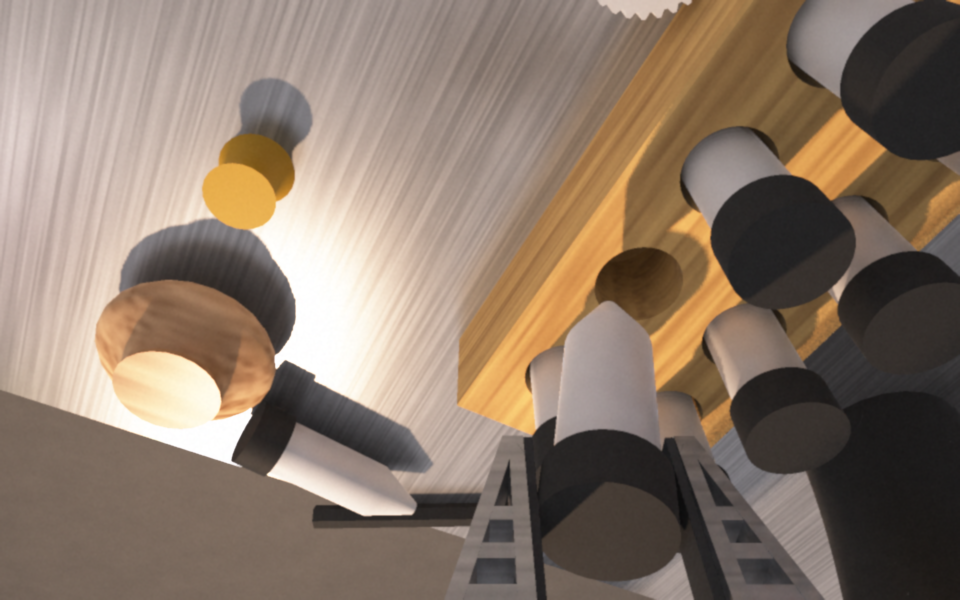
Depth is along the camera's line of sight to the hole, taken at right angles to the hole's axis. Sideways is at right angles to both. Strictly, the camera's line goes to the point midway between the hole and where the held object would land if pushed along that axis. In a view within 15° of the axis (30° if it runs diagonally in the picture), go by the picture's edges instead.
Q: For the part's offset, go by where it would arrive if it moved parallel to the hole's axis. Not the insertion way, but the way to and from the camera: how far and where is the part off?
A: 4.1 mm too close to the camera
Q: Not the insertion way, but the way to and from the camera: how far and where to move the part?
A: 4.1 mm farther from the camera
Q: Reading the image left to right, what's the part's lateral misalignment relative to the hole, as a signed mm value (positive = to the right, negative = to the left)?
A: -9.1 mm
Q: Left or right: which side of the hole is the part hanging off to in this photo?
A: left
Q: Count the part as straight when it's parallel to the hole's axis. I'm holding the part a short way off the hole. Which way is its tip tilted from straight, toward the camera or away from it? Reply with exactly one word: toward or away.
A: away
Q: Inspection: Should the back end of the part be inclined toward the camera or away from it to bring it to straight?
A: The back end should be inclined 7° away from the camera.
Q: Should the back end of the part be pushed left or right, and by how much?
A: Right, 8°
